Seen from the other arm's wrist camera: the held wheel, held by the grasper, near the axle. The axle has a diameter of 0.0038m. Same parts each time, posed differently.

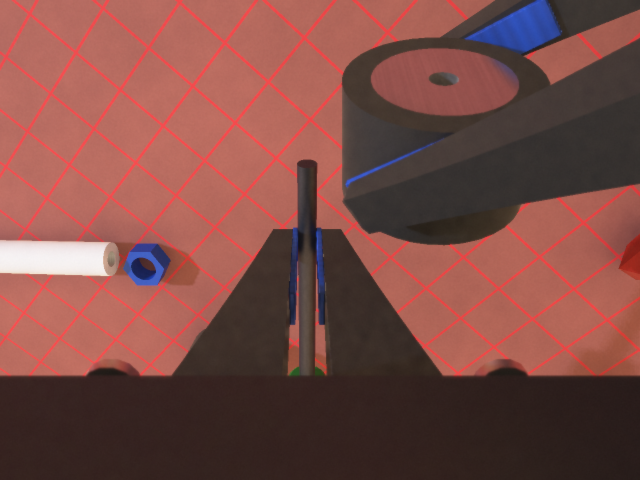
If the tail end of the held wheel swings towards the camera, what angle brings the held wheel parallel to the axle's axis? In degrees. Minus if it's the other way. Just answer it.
-9
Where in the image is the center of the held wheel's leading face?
(429, 189)

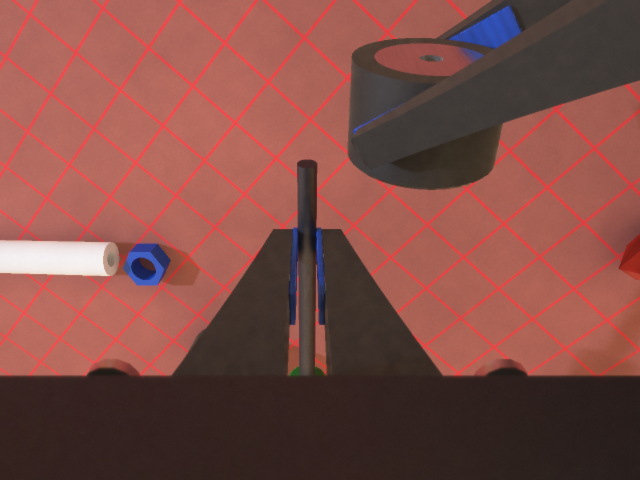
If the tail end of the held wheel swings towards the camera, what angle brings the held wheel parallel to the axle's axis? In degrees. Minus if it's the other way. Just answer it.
0
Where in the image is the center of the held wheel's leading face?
(419, 157)

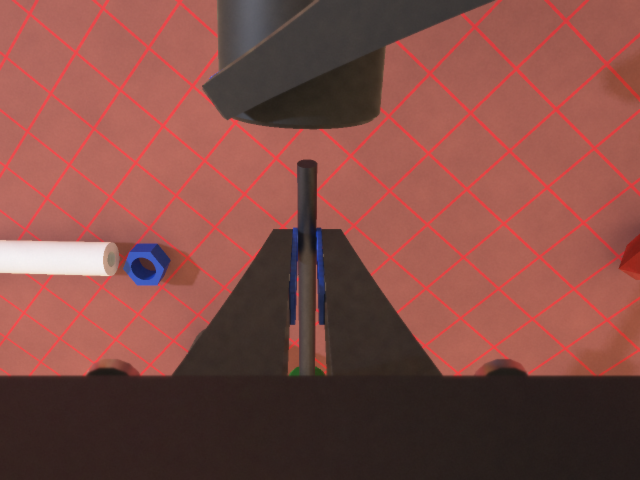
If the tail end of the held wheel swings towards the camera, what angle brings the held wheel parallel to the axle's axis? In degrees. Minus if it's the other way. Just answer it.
+10
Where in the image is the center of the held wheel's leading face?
(299, 112)
